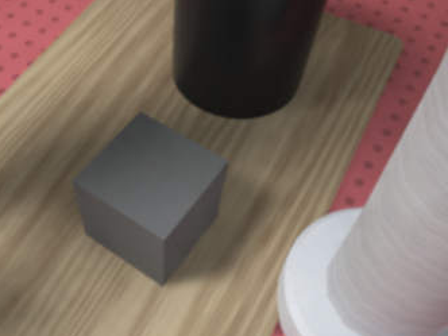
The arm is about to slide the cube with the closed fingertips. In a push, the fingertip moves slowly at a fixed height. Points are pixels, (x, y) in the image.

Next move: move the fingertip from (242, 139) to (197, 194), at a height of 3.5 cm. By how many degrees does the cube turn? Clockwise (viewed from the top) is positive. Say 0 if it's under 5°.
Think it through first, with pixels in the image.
In the image, it goes mostly down.
The center of mass is at (151, 200). Projected to the push's height, it's at (151, 188).
The push's line passes right of the center of mass.
Pushing down, right of the center of mass, turns it clockwise.
Answer: 24
